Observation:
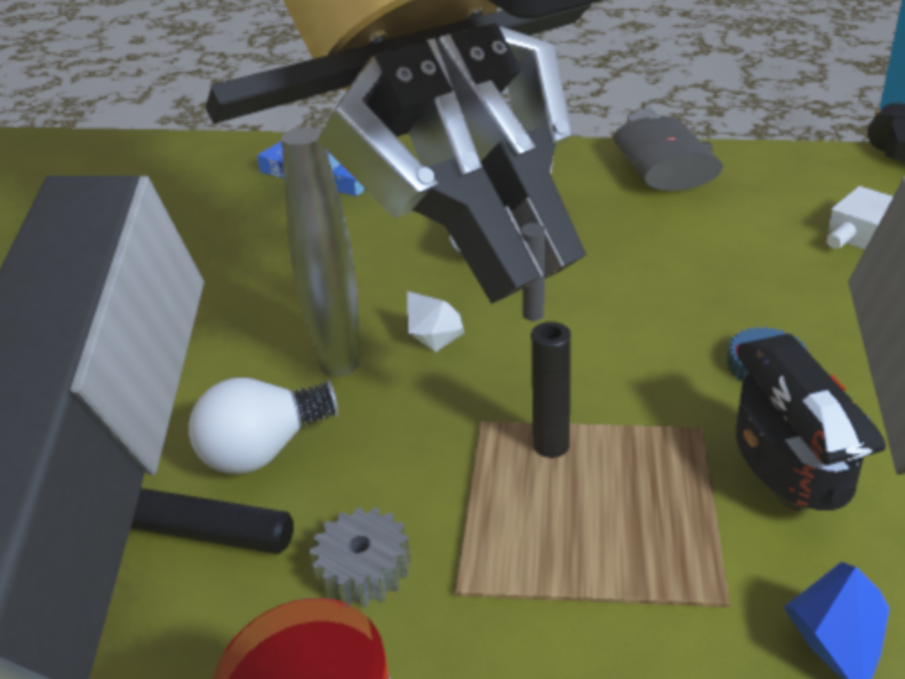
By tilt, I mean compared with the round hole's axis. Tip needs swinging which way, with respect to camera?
Toward the camera.
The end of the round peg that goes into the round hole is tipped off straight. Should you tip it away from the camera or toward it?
toward
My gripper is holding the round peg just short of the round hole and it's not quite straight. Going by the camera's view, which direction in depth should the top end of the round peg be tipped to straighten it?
Away from the camera
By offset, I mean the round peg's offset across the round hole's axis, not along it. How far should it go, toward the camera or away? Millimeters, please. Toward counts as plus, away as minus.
-6.7 mm
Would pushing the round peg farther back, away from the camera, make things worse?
No
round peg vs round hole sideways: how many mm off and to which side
5.5 mm, left
